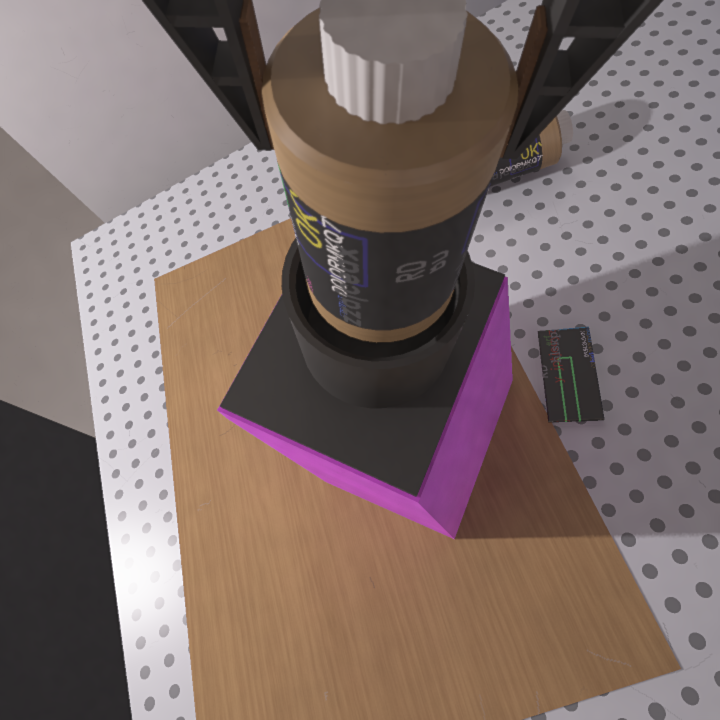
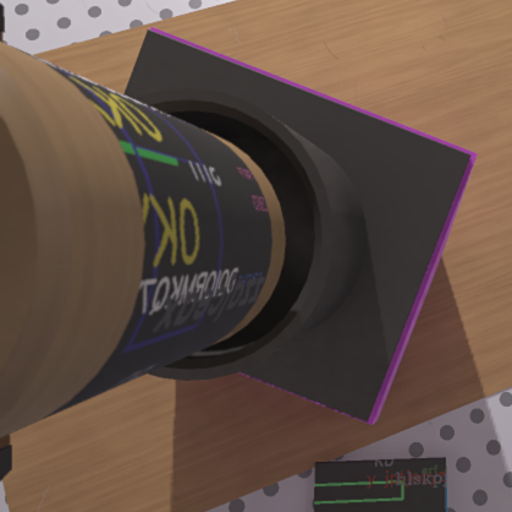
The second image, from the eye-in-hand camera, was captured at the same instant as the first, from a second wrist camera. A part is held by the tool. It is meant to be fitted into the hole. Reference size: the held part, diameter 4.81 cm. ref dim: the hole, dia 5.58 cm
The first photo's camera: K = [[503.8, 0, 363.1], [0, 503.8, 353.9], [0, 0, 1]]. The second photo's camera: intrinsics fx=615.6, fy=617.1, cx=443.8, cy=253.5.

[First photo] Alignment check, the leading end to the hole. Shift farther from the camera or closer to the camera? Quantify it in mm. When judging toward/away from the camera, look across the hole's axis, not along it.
1 mm farther
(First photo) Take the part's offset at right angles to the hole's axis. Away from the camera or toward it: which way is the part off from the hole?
toward
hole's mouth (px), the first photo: (377, 277)
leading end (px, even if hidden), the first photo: (380, 276)
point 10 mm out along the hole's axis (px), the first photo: (378, 261)
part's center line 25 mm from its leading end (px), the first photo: (382, 233)
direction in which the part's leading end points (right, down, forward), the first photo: [0.01, 0.34, 0.94]
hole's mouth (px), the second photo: (187, 235)
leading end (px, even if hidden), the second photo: (178, 239)
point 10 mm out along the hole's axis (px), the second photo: (166, 234)
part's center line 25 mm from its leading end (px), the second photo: (115, 239)
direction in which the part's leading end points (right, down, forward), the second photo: [0.01, -0.02, 1.00]
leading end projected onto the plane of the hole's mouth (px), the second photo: (183, 239)
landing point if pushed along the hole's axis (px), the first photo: (380, 280)
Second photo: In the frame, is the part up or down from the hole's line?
It's down from the line in the frame.
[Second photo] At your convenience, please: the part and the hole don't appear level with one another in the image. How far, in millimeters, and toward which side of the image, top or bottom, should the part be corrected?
Toward the top, 1 mm
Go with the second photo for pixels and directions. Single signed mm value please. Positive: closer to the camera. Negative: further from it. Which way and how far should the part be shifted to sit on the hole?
1
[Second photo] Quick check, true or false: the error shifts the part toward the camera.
False
